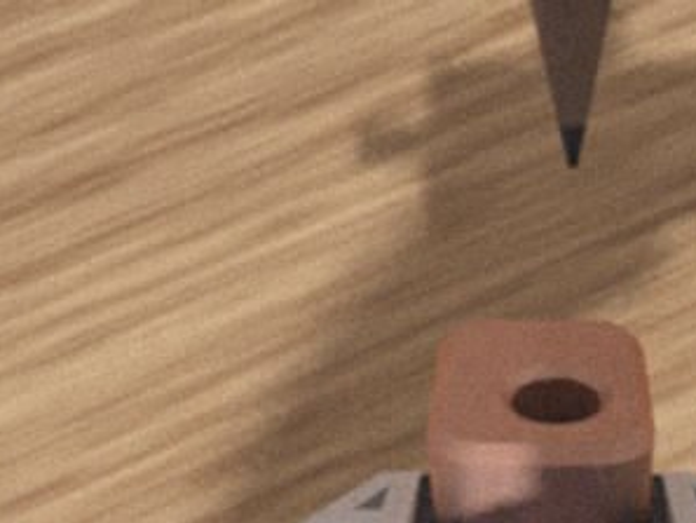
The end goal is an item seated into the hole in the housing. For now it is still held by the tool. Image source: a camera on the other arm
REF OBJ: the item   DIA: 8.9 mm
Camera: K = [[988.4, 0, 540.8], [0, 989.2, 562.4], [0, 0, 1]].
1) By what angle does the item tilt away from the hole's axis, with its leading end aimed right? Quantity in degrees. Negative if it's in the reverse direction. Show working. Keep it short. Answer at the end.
Leading end at [572, 167]
10 mm back along its center line: [571, 43]
If it were straight, that would be at [575, 42]
The difference has a component of 4.1 px left
At about 12.37 px/mm, that's 4.1 / 12.37 = 0.3 mm
Its back end leans asin(0.3 / 10) = 2° that way, so its leading end points right
Answer: +2

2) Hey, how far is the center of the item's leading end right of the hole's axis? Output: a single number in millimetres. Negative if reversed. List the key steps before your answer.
Leading end at [572, 167], hole at [556, 392]
Gap along the axis ≈ 23.7 mm
Pushed straight in, it lands at [568, 397]
Its miss has a component of 11.8 px right
Scale that way ≈ 9.59 px/mm
Offset = 11.8 / 9.59 = 1.2 mm
Answer: +1.2

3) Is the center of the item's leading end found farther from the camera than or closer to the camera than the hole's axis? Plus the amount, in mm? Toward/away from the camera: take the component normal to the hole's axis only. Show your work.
Leading end at [572, 167], hole at [556, 392]
Gap along the axis ≈ 23.7 mm
Pushed straight in, it lands at [568, 397]
Its miss has a component of 4.0 px closer to the camera
Scale that way ≈ 5.3 px/mm
Offset = 4.0 / 5.3 = 0.8 mm
Answer: closer, 0.8 mm

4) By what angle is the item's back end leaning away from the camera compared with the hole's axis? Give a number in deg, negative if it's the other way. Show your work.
If it were straight, the item would be seen about 69° from end-on
It's seen about 68° from end-on
Its back end leans 69 - 68 = 1° closer to the camera, so its leading end points farther from the camera
Answer: -1

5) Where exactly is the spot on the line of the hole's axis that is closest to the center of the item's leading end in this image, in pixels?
[558, 163]
